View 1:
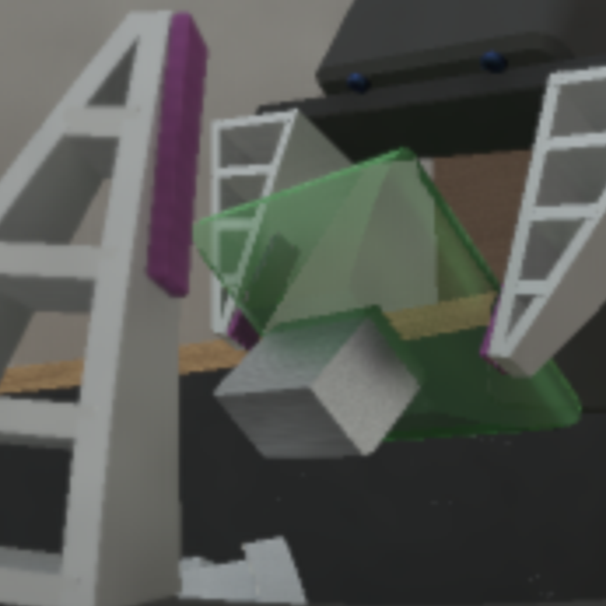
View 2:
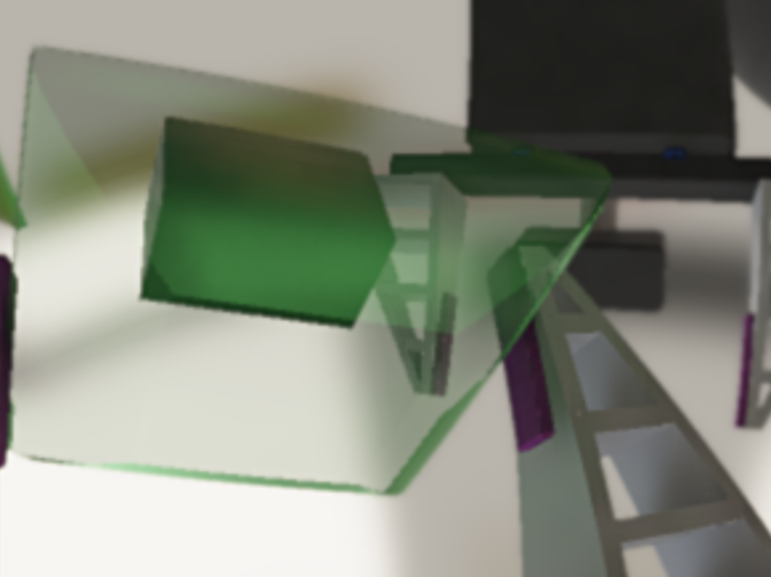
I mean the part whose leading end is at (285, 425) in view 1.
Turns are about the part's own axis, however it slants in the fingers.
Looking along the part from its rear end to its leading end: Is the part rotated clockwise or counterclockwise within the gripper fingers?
clockwise
